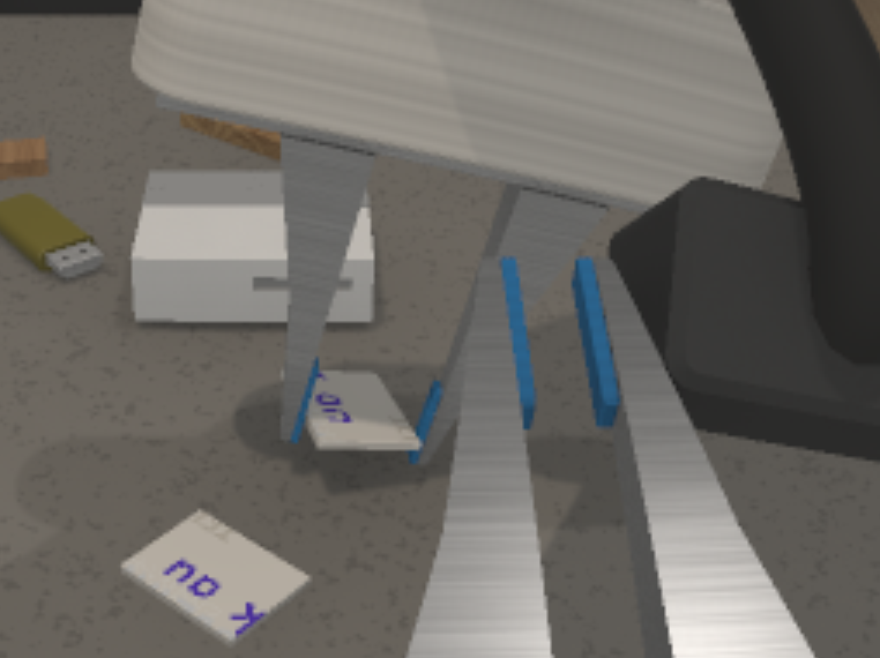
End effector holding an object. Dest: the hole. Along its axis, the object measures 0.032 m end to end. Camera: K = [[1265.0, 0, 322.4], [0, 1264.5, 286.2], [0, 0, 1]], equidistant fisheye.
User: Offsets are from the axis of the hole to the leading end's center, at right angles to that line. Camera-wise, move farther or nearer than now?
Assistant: Nearer

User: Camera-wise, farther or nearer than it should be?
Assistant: Farther

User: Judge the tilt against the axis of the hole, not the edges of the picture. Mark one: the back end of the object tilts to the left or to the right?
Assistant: right

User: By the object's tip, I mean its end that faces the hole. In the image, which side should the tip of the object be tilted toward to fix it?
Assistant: Right

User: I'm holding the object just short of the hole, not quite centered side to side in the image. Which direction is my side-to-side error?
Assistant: Rightward.

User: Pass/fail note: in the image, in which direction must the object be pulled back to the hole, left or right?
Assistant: Left

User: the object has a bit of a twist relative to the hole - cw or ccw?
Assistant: cw

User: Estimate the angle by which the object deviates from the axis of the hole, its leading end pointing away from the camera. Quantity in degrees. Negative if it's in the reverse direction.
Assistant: 4

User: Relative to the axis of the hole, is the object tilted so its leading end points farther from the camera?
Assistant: Yes

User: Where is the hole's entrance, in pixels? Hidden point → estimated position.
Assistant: (302, 284)

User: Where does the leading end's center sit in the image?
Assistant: (328, 374)

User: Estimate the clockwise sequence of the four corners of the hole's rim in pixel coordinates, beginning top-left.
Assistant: (253, 277), (352, 278), (352, 291), (253, 291)

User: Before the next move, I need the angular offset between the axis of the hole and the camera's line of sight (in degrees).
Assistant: 31°

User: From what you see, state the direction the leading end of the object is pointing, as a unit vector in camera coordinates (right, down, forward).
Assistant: [-0.28, -0.43, 0.86]

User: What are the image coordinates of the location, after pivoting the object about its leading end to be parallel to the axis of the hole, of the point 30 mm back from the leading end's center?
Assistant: (331, 452)

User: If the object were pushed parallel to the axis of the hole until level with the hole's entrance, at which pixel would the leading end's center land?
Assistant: (325, 294)

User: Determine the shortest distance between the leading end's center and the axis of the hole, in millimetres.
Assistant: 6.6 mm
